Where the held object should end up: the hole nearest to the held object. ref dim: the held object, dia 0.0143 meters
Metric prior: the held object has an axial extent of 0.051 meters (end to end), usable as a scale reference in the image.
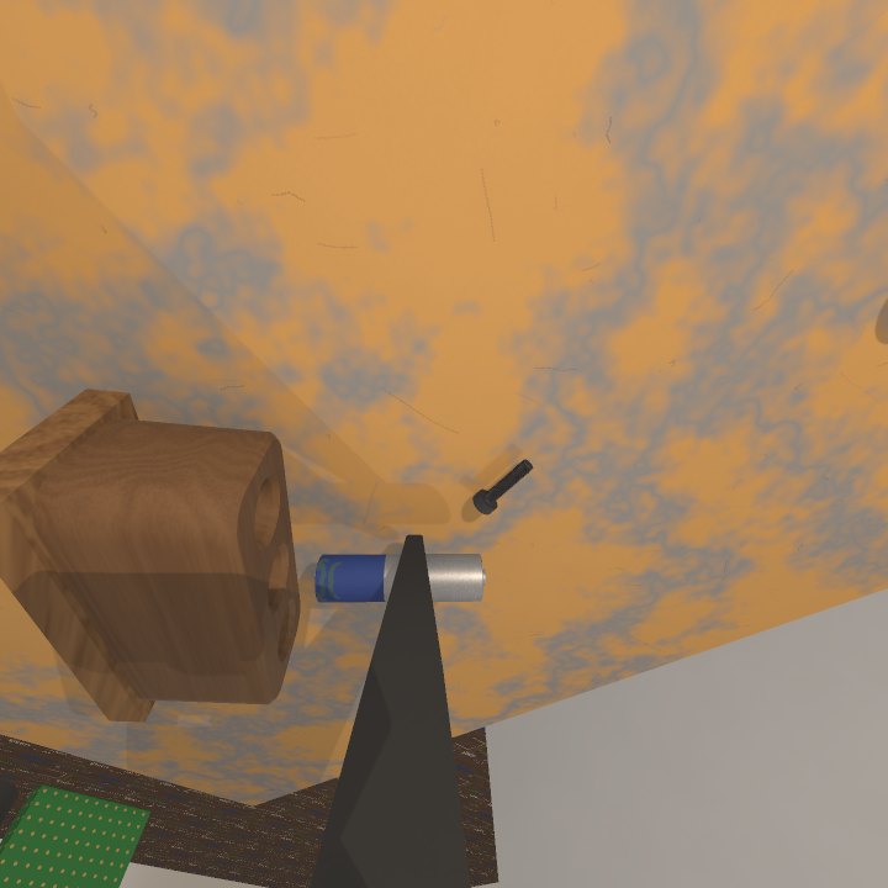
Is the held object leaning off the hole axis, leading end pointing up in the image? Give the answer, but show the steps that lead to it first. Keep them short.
Leading end at [320, 578]
50 mm back along its center line: [481, 577]
If it were straight, that would be at [479, 588]
The difference has a component of 10.6 px up in the image
At about 3.3 px/mm, that's 10.6 / 3.3 = 3.2 mm
Its tail end leans asin(3.2 / 50) = 4° that way, so its leading end points down in the image
Final answer: No
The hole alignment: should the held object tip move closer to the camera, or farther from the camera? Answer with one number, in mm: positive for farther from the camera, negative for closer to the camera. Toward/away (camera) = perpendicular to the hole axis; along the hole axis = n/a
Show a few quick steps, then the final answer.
Leading end at [320, 578], hole at [279, 577]
Gap along the axis ≈ 12.0 mm
Pushed straight in, it lands at [280, 575]
Its miss has a component of 1.5 px farther from the camera
Scale that way ≈ 0.82 px/mm
Offset = 1.5 / 0.82 = 1.8 mm
Final answer: -1.8
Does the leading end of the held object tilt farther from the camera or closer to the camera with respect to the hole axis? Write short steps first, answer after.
Leading end at [320, 578]
50 mm back along its center line: [481, 577]
If it were straight, that would be at [479, 588]
The difference has a component of 2.6 px closer to the camera
At about 0.6 px/mm, that's 2.6 / 0.6 = 4.3 mm
Its tail end leans asin(4.3 / 50) = 5° that way, so its leading end points farther from the camera
Final answer: Farther
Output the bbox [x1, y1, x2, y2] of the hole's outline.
[270, 549, 287, 607]
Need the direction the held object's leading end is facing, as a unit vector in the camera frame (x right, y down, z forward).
[-1.00, 0.00, -0.02]
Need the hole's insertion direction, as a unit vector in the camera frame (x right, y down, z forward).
[-0.99, -0.09, -0.08]
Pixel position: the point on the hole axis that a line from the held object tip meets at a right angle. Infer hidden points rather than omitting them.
[319, 580]
